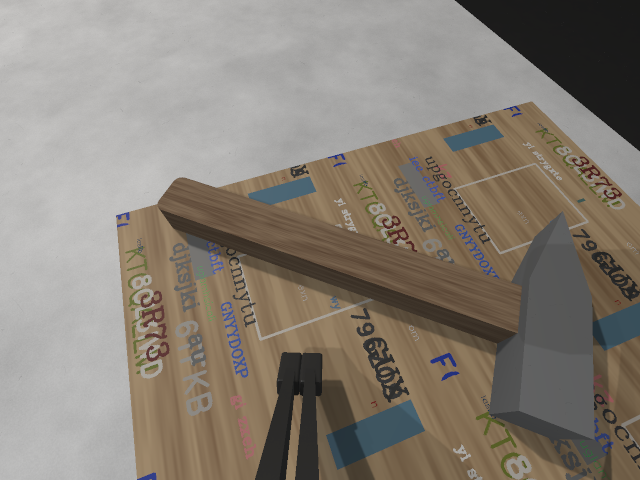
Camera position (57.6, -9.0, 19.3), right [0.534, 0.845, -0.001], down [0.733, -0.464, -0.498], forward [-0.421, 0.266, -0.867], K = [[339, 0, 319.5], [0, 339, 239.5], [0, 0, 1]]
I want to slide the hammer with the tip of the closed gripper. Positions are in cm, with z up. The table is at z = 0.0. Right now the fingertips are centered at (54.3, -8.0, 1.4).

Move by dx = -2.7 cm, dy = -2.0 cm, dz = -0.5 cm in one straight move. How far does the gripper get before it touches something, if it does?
All the way

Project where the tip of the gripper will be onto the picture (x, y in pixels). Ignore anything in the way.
(244, 337)
